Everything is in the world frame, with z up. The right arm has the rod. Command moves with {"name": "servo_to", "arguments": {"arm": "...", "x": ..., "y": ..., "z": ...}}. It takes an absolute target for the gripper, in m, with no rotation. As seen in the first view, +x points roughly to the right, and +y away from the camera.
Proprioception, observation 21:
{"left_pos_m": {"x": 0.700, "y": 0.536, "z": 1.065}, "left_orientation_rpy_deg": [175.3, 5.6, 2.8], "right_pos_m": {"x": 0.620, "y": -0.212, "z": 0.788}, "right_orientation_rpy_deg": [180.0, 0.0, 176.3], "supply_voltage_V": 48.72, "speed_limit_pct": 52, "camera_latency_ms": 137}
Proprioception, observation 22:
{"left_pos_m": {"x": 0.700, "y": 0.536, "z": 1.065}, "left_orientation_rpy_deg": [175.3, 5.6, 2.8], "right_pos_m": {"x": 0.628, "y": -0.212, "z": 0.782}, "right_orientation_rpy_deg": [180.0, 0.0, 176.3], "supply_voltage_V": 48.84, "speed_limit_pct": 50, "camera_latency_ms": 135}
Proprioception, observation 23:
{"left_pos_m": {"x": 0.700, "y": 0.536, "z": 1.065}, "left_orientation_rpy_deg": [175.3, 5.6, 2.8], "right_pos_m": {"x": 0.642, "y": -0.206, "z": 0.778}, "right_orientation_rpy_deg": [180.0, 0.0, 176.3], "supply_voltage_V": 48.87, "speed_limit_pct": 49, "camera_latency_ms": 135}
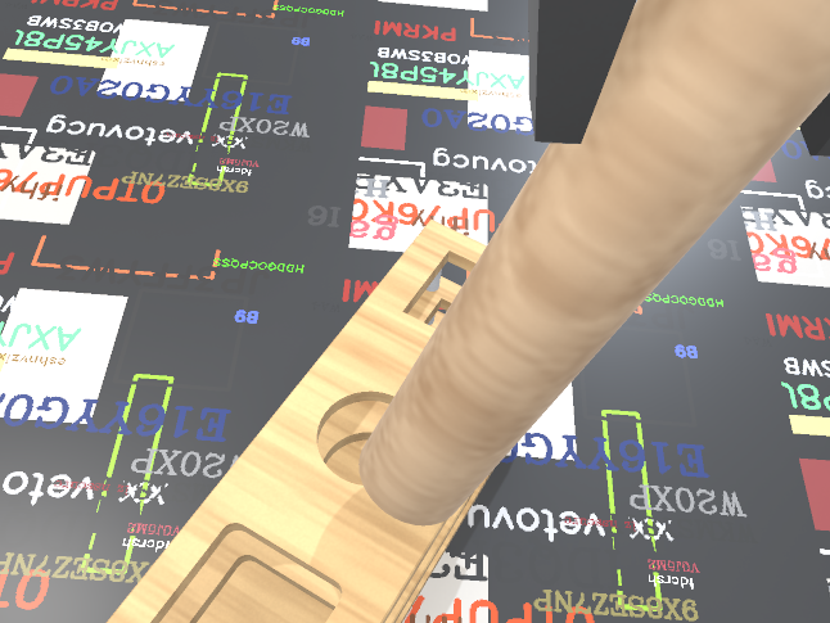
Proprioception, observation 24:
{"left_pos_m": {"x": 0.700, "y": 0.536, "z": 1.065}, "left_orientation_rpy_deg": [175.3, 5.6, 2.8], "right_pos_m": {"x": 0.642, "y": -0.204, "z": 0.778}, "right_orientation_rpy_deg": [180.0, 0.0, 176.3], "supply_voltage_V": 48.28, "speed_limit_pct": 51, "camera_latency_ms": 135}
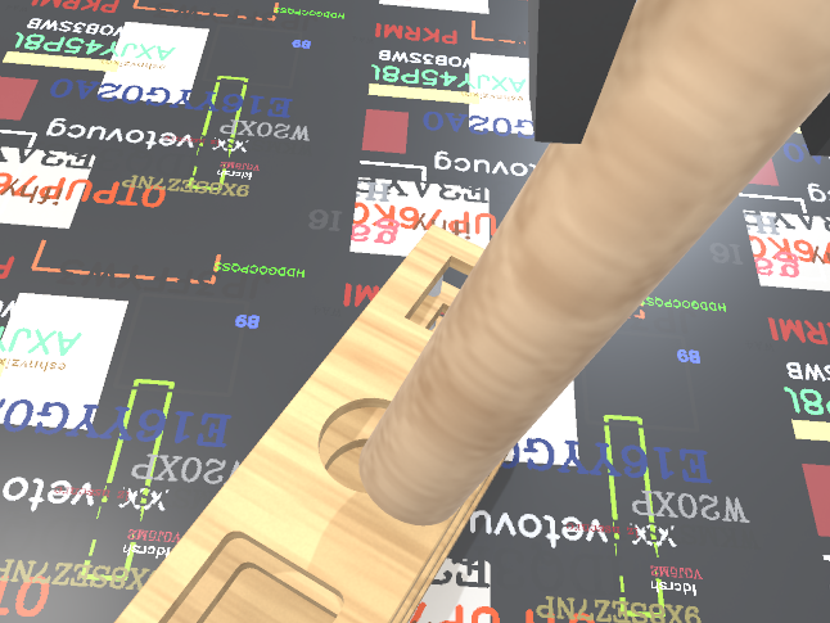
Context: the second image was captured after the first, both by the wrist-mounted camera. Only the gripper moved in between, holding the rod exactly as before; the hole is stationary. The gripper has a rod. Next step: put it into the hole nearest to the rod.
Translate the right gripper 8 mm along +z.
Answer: {"name": "servo_to", "arguments": {"arm": "right", "x": 0.642, "y": -0.204, "z": 0.786}}
